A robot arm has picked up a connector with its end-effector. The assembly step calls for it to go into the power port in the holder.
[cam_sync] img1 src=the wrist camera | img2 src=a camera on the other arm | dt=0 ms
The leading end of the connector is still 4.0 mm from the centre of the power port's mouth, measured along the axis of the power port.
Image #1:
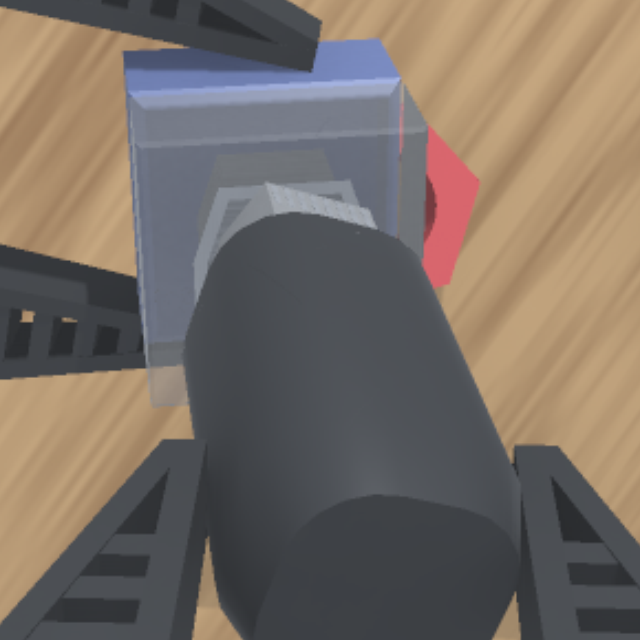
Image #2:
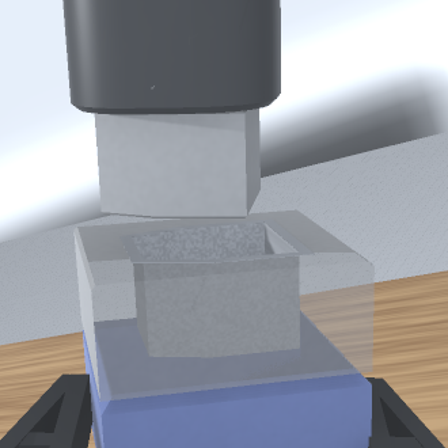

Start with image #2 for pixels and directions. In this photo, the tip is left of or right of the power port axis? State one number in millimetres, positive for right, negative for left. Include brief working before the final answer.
Tip at (182, 204), power port at (209, 242)
Gap along the axis ≈ 4.0 mm
Pushed straight in, it lands at (184, 244)
Its miss has a component of 25.2 px left
Scale that way ≈ 10.11 px/mm
Offset = 25.2 / 10.11 = 2.5 mm
Answer: -2.5
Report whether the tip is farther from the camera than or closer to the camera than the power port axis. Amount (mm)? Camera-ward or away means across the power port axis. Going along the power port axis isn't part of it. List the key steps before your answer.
Image #2: tip at (182, 204), power port at (209, 242)
Image #1: tip at (289, 268), power port at (285, 273)
Let g be the gap along the axis, d the offset away from image #2's camera, and s the offset to the right in image #2
s ≈ -2.5 mm
In image #2 it looks 3.8 mm out along the axis: 0.97 g + 0.24 d = 3.8
In image #1 it looks 0.5 mm across the axis (right is positive): 0.92 d - 0.4 s = 0.5
Solving: g = 4.1 mm, d = -0.5 mm
Answer: Closer, 0.5 mm
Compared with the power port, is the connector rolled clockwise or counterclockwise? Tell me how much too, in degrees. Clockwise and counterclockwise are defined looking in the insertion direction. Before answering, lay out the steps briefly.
Across its tip, its midline runs from (112, 204) to (254, 204)
Matched to the power port, that would run from (111, 209) to (252, 199)
So it's rolled about 19° clockwise
Answer: Clockwise, 19°
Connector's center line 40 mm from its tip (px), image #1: (374, 564)
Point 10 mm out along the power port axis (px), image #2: (206, 140)
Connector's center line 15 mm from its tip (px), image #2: (176, 43)
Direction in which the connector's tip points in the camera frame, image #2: [0.03, 0.94, 0.33]
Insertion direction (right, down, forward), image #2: [0.03, 0.94, 0.33]
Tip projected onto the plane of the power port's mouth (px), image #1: (283, 246)
